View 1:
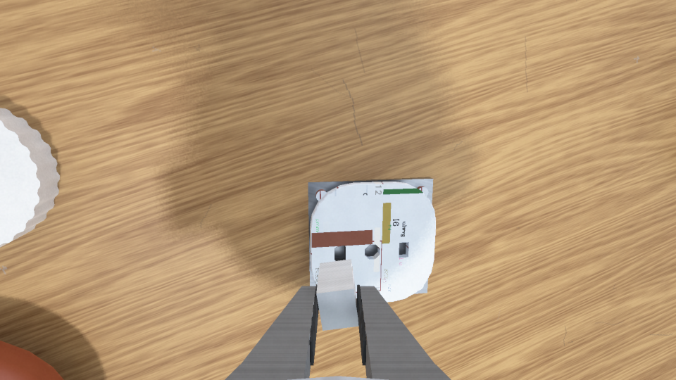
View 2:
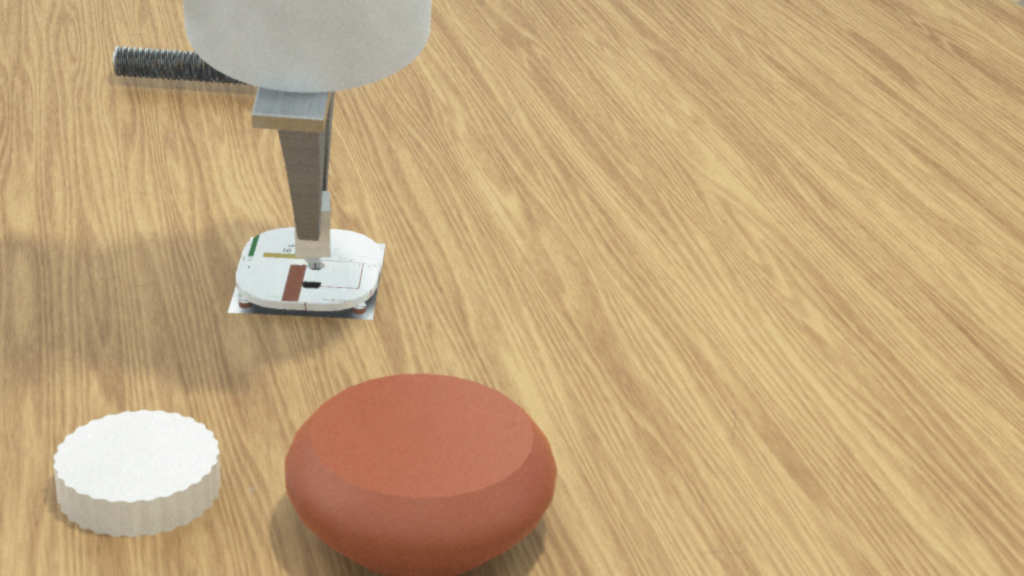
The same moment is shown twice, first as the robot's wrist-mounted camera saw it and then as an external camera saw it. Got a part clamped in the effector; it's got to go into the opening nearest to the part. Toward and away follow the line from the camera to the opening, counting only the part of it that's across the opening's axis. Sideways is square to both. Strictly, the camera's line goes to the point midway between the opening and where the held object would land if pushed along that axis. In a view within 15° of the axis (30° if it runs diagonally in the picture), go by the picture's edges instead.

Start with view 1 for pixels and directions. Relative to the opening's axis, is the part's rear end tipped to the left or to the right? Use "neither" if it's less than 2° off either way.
left
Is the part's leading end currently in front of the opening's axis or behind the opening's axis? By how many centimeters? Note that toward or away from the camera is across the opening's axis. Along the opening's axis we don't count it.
0.01 cm behind
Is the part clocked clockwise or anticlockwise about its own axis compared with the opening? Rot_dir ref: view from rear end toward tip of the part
anticlockwise
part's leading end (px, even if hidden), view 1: (337, 270)
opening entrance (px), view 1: (340, 253)
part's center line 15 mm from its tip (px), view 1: (337, 288)
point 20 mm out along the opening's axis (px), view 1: (348, 273)
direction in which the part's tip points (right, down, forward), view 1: [0.00, -0.23, 0.97]
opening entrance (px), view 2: (311, 285)
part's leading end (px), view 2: (313, 259)
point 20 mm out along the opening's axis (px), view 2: (310, 241)
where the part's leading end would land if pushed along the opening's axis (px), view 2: (313, 289)
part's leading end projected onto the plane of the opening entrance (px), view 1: (333, 257)
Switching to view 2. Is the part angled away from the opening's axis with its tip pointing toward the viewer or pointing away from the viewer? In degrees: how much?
9° away
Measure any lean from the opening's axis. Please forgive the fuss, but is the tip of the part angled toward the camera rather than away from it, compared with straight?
No
